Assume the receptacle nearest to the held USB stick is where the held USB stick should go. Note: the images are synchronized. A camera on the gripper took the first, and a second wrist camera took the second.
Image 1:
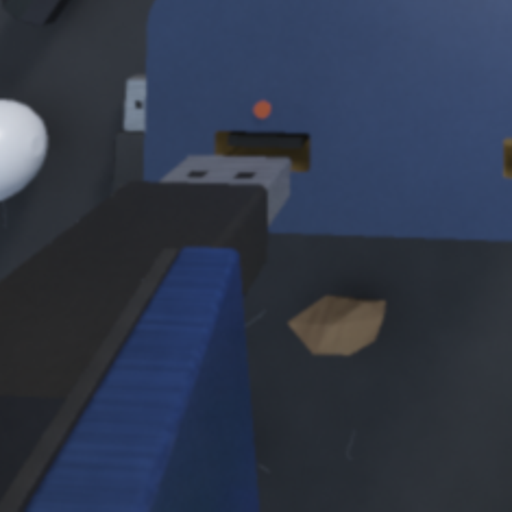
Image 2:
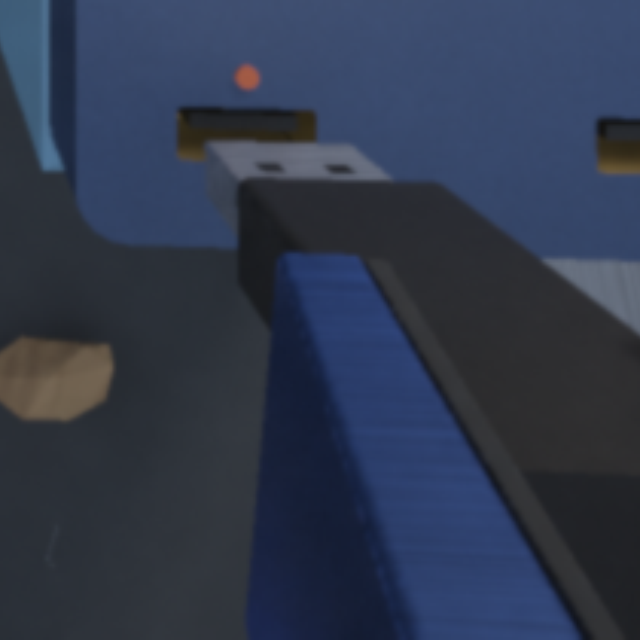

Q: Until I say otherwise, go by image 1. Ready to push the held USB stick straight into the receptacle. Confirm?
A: Yes. It's lined up and straight, so guide it straight in.
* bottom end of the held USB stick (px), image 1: x=239, y=175
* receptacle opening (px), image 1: x=262, y=151
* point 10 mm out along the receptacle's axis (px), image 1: x=232, y=182
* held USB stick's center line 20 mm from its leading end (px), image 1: x=160, y=261
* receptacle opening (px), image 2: x=246, y=135
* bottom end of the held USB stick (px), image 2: x=277, y=169
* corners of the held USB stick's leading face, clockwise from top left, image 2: x=204, y=140, x=351, y=143, x=352, y=199, x=204, y=195
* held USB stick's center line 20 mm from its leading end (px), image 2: x=392, y=289
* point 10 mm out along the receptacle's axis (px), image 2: x=287, y=178
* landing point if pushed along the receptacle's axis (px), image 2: x=246, y=136
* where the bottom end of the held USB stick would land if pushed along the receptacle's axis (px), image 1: x=262, y=151

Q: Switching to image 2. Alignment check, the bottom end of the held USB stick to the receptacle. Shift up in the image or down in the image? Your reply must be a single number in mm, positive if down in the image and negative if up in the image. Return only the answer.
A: 0

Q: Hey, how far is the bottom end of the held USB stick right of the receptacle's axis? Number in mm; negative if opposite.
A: 0
